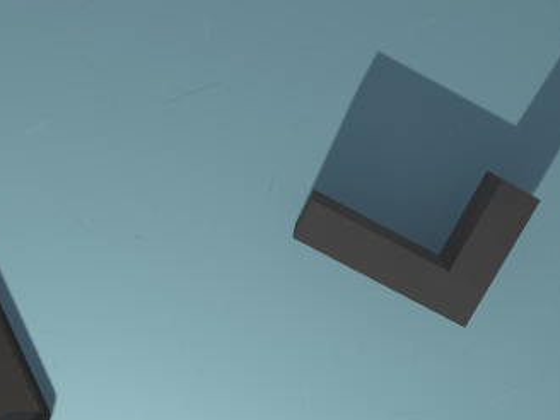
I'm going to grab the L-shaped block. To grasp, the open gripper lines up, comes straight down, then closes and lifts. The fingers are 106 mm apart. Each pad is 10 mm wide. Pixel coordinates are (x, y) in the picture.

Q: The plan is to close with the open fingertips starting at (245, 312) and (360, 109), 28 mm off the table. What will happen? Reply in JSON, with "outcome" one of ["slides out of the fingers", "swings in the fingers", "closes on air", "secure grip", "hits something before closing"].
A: {"outcome": "secure grip"}
